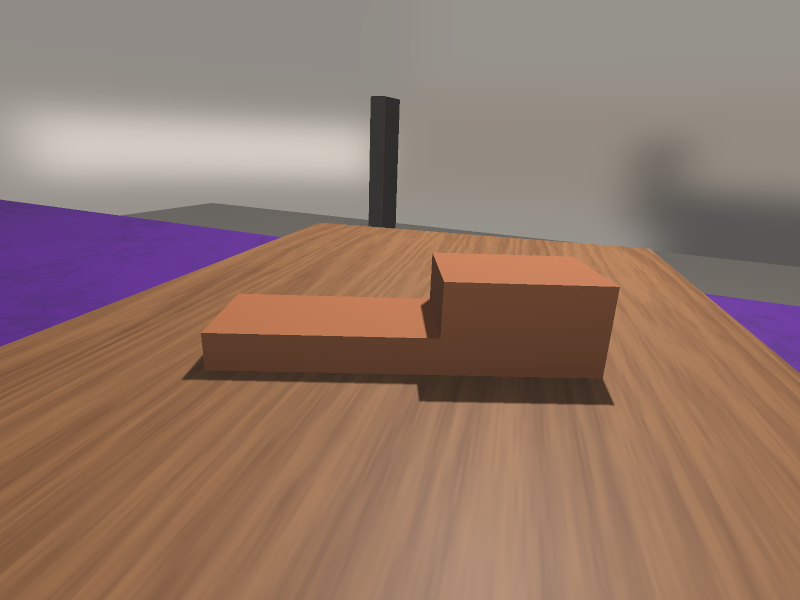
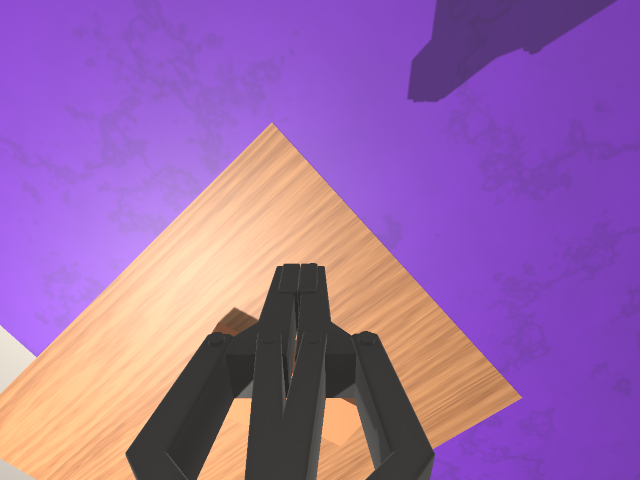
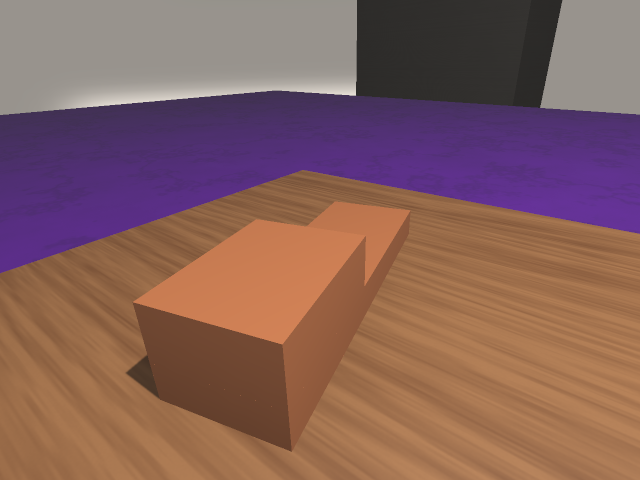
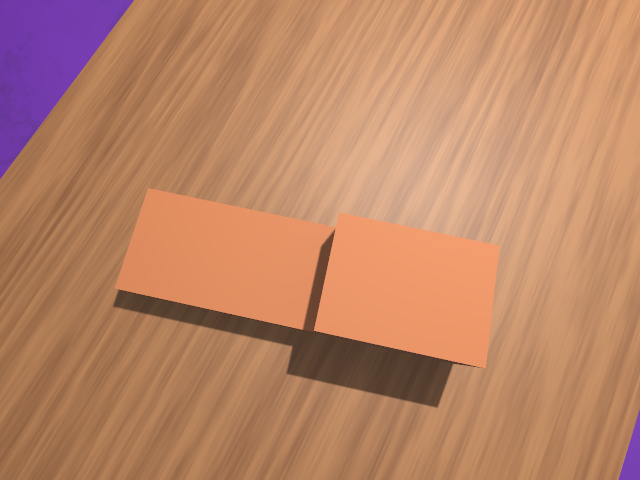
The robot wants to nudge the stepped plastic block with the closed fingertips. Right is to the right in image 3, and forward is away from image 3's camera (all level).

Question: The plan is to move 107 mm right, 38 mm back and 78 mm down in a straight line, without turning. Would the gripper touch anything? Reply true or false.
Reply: false
